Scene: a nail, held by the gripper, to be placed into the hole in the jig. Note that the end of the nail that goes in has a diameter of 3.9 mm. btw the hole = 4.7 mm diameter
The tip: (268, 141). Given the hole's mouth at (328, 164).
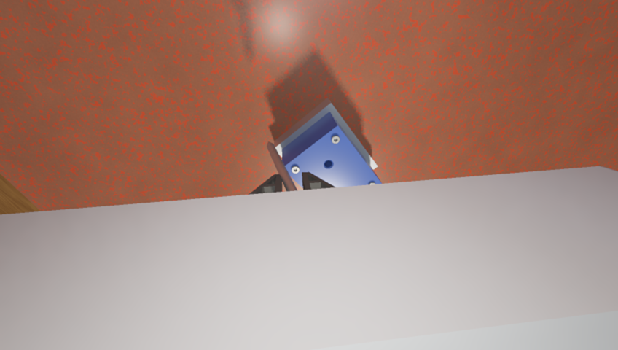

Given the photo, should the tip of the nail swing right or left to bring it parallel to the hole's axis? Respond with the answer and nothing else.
Right

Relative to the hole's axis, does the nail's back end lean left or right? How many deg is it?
Right, 13 degrees

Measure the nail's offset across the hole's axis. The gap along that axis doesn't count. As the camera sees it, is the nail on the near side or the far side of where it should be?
the near side

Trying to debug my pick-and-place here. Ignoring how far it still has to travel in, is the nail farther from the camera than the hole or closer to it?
Closer
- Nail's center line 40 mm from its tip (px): (286, 179)
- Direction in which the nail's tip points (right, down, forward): [-0.32, -0.51, 0.80]
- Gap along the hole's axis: 1.4 mm
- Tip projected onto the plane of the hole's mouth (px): (268, 140)
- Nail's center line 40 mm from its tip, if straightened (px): (264, 182)
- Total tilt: 13 degrees
